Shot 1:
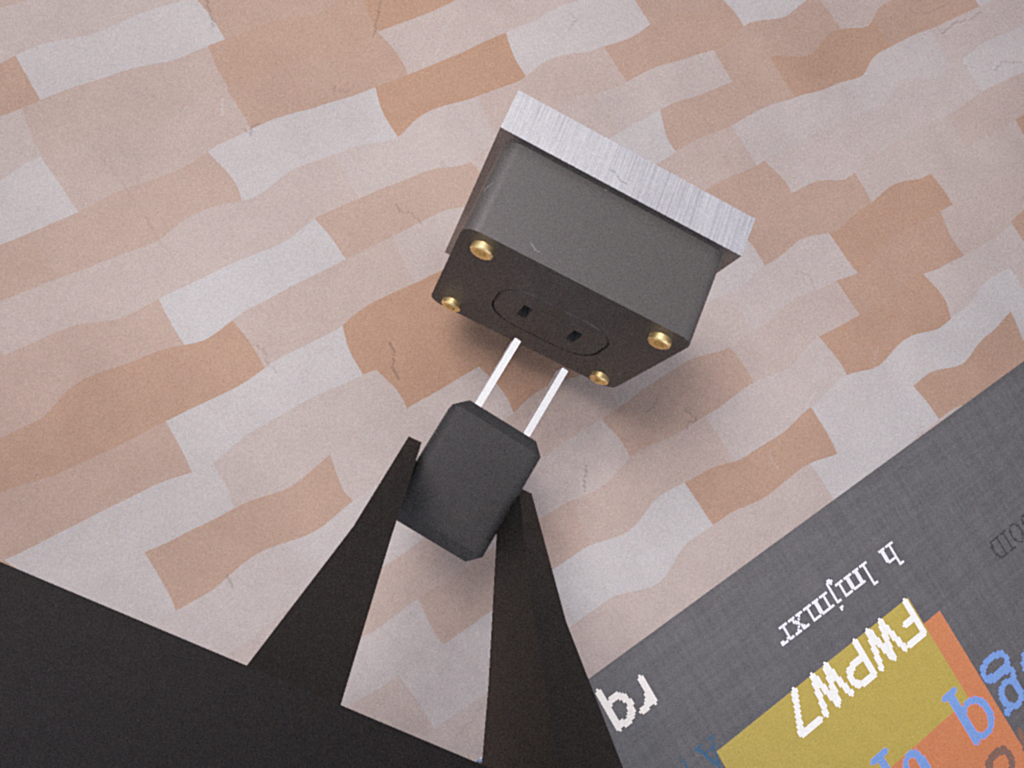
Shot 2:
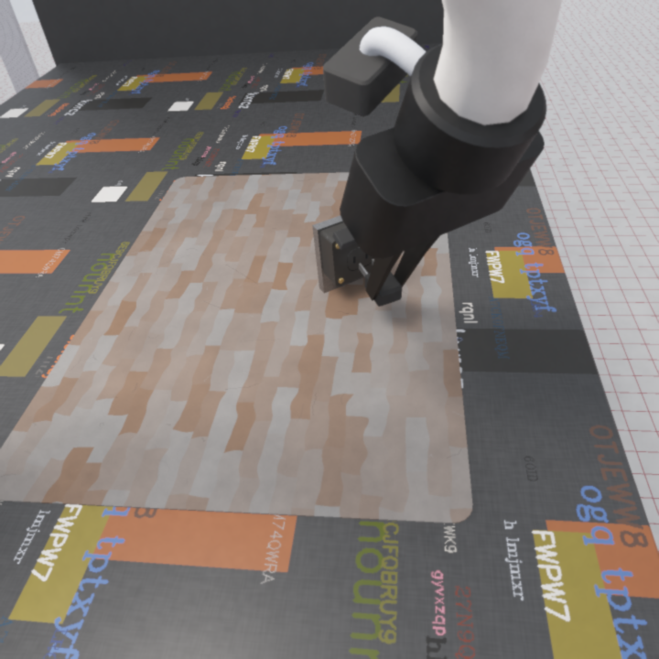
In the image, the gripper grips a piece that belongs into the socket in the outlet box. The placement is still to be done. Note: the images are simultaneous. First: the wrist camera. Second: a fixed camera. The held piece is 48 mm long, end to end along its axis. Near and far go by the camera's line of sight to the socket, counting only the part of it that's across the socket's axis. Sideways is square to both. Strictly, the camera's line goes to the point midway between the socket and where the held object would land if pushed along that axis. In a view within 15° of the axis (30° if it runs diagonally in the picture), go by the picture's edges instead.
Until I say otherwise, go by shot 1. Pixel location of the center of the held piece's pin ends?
(539, 355)

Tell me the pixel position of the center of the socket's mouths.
(549, 324)

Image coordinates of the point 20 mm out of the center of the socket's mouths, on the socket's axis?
(515, 401)

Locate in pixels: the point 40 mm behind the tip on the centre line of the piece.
(449, 506)

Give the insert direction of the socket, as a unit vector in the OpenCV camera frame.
[0.39, -0.88, 0.29]

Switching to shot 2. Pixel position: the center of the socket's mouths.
(360, 257)

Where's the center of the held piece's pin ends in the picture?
(366, 263)

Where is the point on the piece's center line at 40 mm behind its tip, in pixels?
(386, 291)

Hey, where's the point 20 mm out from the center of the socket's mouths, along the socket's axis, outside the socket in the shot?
(372, 268)

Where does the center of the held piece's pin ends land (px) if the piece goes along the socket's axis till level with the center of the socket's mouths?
(362, 260)

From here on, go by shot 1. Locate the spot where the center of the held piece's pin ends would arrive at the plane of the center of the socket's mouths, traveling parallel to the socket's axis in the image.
(550, 330)

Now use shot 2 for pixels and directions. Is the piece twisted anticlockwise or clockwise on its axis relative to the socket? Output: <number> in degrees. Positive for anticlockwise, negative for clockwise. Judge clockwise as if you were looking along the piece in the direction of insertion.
1.4

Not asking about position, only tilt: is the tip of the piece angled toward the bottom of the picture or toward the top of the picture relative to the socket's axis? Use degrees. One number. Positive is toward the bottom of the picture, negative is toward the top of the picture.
-9.0

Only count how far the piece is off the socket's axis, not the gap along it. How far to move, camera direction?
3 mm toward the camera.

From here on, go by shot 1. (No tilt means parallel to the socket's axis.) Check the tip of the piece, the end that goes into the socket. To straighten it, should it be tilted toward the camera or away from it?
Away from it

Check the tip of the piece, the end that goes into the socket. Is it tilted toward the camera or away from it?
Toward the camera

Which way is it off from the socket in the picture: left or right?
Right

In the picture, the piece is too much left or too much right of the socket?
Too much right

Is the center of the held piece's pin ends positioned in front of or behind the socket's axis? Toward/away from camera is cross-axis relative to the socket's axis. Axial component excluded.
behind

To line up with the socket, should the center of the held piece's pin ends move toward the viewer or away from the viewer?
toward
